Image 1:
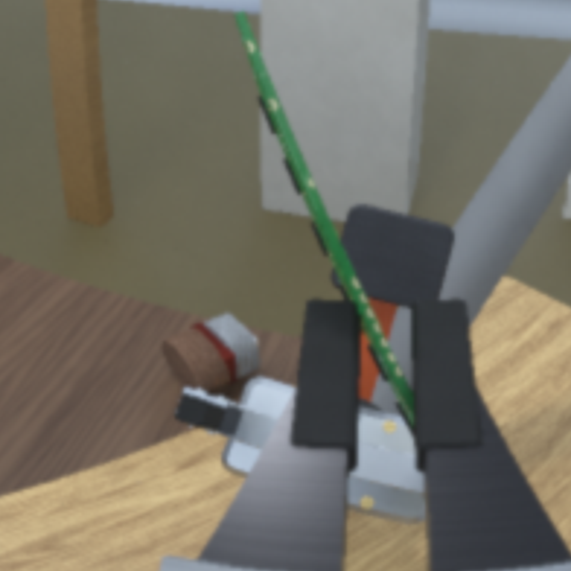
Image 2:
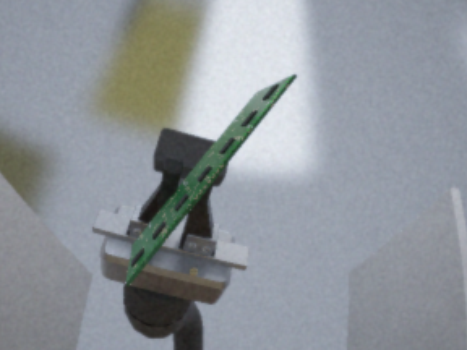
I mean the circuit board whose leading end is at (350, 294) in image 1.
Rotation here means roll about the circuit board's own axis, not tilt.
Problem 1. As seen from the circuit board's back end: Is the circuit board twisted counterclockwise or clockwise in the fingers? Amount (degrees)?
Counterclockwise, 24.5 deg
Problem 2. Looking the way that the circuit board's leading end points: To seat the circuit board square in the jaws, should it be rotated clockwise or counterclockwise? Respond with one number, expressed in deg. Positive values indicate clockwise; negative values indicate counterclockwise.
+24.5
